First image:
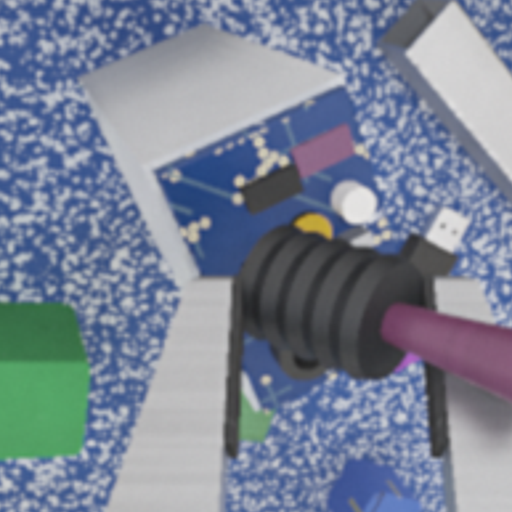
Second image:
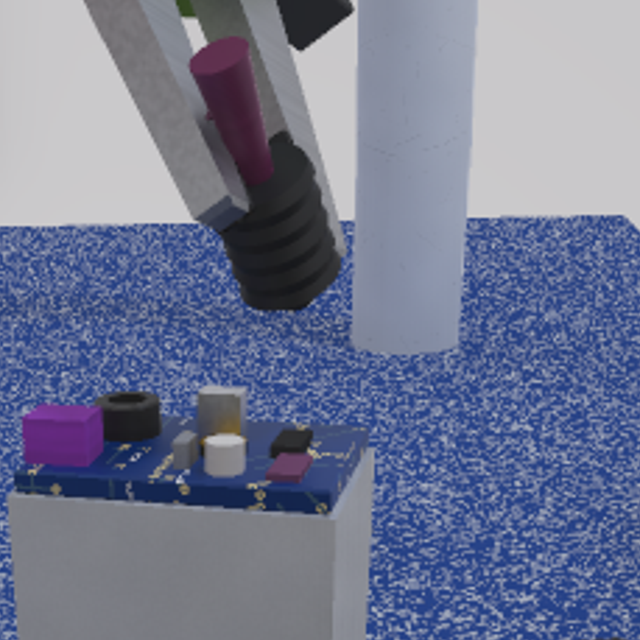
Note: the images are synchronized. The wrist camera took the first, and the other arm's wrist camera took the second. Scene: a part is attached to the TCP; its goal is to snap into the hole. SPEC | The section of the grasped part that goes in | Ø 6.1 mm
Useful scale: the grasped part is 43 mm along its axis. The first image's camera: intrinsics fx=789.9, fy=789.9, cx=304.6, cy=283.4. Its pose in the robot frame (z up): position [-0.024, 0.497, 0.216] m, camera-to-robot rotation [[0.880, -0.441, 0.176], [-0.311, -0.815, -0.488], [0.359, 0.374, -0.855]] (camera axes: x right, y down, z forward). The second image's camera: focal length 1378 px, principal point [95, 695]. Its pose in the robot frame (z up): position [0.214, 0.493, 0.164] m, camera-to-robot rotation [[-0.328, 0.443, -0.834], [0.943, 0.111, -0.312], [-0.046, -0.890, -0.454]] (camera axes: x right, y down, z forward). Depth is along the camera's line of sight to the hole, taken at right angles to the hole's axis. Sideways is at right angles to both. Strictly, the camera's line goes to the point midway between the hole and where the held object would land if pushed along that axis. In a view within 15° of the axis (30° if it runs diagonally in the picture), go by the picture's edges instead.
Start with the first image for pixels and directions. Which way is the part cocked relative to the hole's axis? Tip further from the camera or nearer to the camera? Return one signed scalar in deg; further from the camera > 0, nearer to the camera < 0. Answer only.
-19
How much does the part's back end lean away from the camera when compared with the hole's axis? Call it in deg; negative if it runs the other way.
19
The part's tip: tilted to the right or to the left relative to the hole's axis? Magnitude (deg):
24 degrees left
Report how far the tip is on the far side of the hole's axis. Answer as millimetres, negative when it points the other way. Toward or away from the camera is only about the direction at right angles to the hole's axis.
-28.1
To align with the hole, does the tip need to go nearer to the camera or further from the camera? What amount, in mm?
28.1 mm further
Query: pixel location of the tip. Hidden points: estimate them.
[251, 273]
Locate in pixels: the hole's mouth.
[310, 353]
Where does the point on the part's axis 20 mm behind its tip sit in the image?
[369, 314]
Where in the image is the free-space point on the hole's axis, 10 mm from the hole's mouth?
[332, 380]
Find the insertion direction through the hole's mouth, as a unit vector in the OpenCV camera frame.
[-0.36, -0.37, 0.85]
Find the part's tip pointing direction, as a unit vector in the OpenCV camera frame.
[-0.78, -0.26, 0.57]
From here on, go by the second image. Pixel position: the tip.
[297, 299]
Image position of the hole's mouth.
[127, 399]
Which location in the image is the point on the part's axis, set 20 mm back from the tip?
[263, 194]
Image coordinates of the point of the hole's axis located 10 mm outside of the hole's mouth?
[125, 339]
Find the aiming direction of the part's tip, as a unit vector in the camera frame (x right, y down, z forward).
[0.36, 0.58, 0.73]
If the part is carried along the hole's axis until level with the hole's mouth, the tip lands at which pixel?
[295, 396]
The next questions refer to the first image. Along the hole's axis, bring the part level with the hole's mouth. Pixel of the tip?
[221, 237]
